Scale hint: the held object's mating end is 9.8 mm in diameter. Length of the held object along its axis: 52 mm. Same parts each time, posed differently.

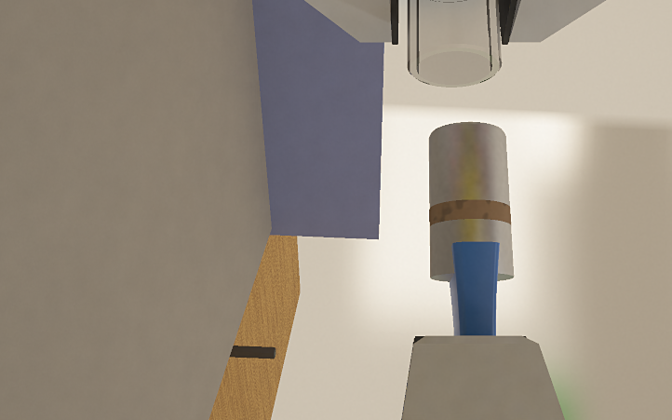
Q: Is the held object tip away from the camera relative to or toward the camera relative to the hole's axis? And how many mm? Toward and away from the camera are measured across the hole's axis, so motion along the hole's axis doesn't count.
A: 4.2 mm toward
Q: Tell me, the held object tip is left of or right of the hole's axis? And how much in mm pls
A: 1.4 mm right
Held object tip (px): [467, 134]
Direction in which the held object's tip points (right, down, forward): [0.00, -0.94, 0.34]

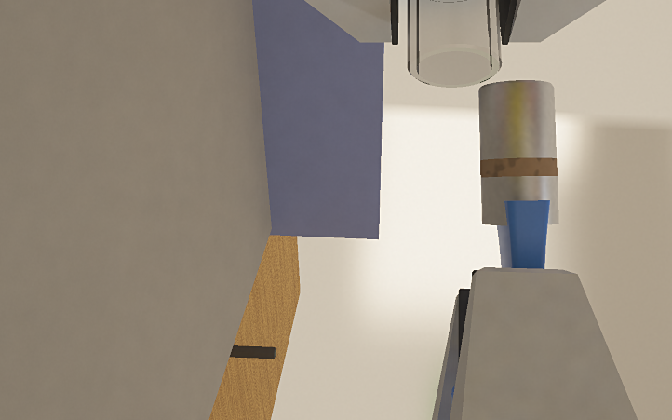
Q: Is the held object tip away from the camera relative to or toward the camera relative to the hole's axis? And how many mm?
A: 3.1 mm toward
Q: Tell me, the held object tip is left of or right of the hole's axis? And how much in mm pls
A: 8.1 mm right
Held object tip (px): [515, 86]
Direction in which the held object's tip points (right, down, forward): [-0.02, -1.00, 0.08]

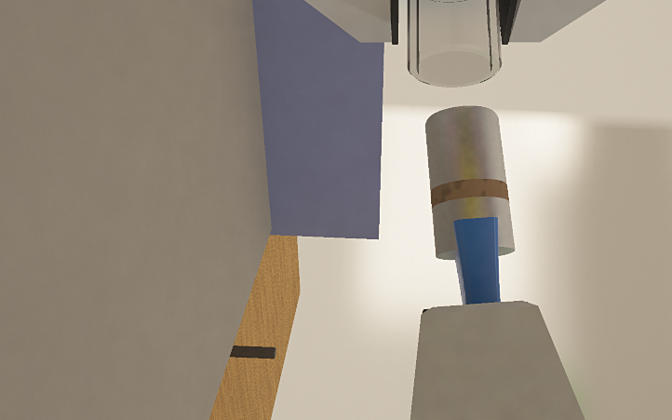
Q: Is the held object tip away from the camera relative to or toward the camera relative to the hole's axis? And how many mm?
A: 1.6 mm toward
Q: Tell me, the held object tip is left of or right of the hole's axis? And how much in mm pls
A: 0.8 mm right
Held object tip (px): [461, 119]
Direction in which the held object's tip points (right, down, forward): [-0.07, -0.94, 0.34]

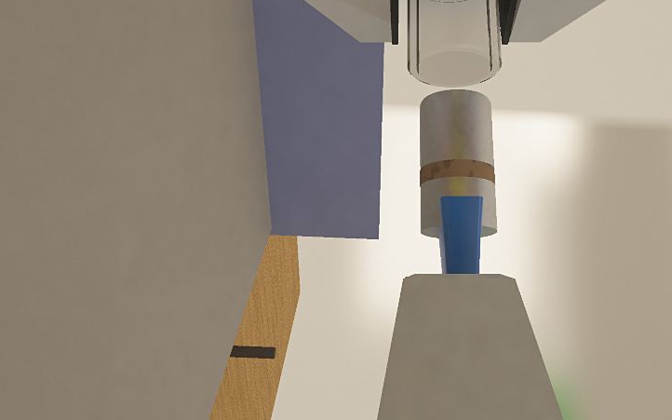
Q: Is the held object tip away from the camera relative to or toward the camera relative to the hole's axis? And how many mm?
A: 0.0 mm
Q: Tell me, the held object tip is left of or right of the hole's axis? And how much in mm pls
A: 0.0 mm
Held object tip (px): [455, 103]
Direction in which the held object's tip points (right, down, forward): [0.00, -0.94, 0.34]
